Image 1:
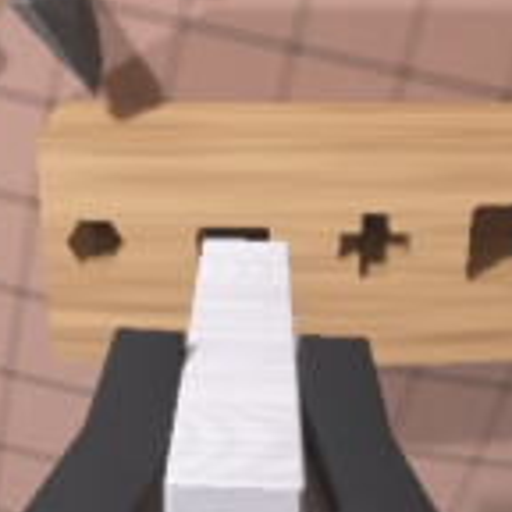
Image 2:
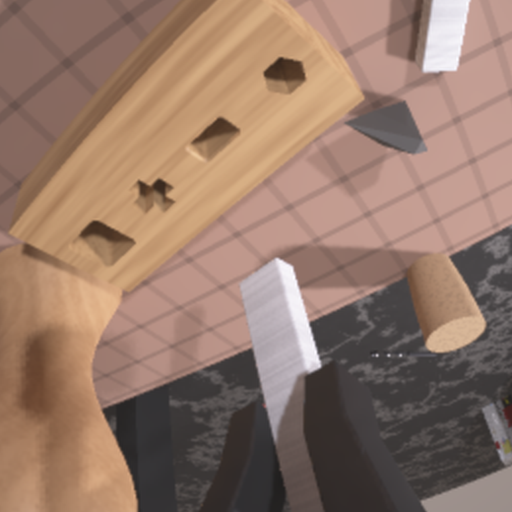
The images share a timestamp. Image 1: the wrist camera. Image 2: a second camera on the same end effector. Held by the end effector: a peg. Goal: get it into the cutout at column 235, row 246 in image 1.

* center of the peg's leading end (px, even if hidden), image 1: (245,259)
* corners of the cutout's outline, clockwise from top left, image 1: (199,228), (270,229), (270,264), (200,263)
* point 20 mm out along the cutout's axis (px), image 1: (232,288)
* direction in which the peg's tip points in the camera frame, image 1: [0.03, -0.14, 0.99]
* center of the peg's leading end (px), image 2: (265,273)
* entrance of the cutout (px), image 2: (212,140)
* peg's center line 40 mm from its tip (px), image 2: (297,401)
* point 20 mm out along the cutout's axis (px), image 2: (216,180)
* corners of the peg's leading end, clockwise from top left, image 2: (240,281), (275,257), (289,265), (255,288)
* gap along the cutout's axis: 44 mm
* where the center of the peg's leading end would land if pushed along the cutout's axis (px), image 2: (247,174)
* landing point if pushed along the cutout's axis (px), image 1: (248,168)
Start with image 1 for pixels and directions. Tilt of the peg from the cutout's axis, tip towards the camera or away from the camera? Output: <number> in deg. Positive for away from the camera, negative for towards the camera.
5
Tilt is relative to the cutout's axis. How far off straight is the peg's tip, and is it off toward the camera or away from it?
5°, away from the camera
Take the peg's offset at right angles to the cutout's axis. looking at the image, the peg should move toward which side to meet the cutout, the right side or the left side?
the left side
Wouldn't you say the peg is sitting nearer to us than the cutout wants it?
Yes
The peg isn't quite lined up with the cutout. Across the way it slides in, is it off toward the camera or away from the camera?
toward
